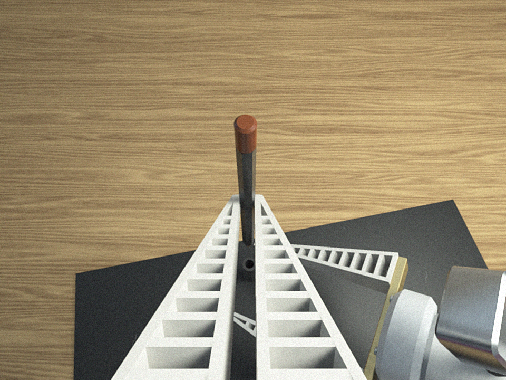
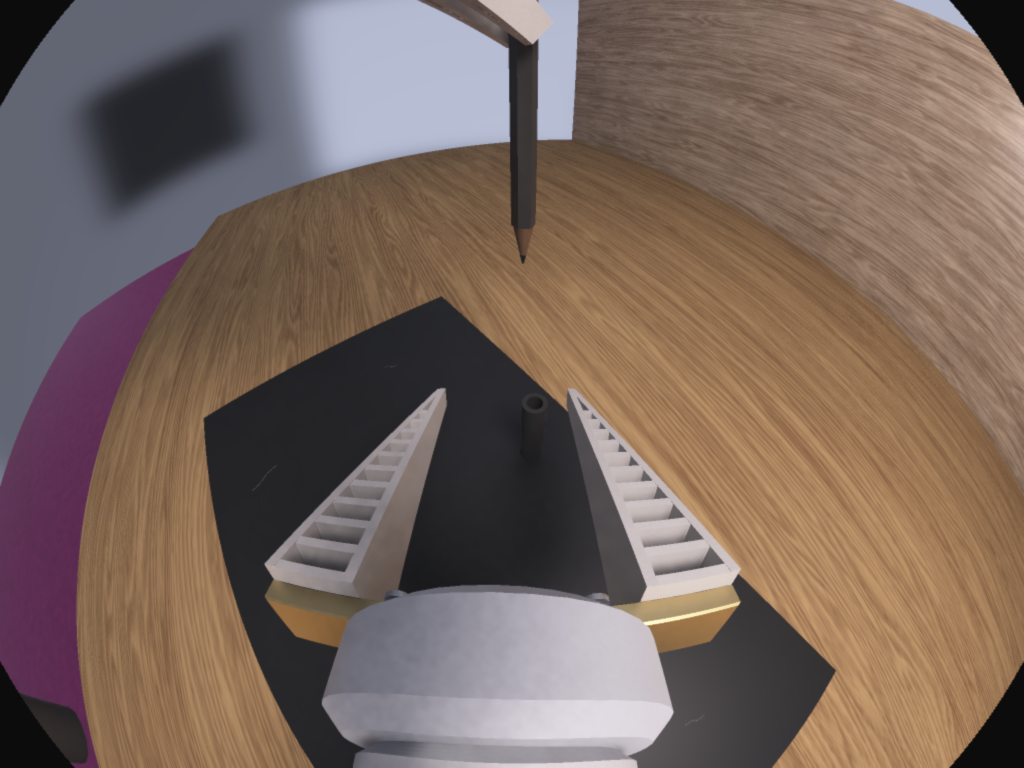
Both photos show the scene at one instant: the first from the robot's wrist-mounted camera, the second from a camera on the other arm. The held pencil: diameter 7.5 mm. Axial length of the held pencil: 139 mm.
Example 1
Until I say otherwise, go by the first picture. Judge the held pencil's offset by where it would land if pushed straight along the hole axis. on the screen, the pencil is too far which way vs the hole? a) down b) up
a
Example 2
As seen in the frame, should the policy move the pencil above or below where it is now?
Above
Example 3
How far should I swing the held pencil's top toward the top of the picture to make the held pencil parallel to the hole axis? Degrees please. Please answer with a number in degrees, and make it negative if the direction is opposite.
+0.9
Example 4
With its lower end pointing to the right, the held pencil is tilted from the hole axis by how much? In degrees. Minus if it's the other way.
-0.2
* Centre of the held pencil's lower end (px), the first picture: (248, 247)
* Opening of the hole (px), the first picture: (249, 264)
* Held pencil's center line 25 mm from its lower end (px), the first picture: (248, 235)
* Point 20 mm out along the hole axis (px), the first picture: (249, 257)
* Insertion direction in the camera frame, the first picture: [0.00, 0.45, 0.89]
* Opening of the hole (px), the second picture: (534, 403)
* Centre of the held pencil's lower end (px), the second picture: (523, 263)
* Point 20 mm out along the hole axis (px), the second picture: (537, 374)
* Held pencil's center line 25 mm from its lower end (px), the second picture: (523, 191)
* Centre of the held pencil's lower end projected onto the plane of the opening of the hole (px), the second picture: (519, 409)
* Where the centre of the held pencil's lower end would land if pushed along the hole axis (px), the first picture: (249, 273)
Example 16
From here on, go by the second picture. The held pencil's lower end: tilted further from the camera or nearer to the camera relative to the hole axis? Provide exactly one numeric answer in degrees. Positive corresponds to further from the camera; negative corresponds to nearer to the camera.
+0.7
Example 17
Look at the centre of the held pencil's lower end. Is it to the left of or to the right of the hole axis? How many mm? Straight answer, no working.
7 mm left
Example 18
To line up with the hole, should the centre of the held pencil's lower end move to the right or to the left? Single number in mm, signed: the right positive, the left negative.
+7
